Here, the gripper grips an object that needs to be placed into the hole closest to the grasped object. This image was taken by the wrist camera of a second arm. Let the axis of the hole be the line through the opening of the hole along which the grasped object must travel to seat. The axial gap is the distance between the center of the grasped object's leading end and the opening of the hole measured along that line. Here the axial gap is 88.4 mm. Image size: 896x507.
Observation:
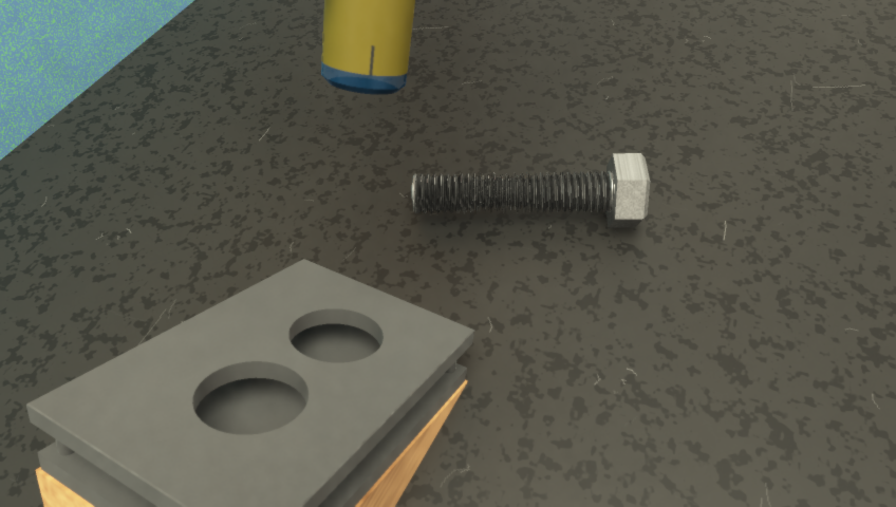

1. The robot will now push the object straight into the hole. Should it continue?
Yes. It's lined up and straight, so slide it straight in.

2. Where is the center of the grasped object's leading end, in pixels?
(363, 85)

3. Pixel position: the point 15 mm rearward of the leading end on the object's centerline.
(367, 32)

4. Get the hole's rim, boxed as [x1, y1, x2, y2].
[288, 308, 383, 362]

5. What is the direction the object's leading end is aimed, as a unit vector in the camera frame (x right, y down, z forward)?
[-0.15, 0.87, 0.47]

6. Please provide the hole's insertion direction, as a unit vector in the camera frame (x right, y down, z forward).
[-0.15, 0.87, 0.47]

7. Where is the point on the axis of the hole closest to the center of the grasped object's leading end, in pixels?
(354, 86)

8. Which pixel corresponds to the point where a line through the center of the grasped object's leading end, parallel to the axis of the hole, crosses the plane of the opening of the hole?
(344, 330)

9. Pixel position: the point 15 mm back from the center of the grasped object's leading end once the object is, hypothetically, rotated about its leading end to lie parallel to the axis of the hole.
(367, 32)
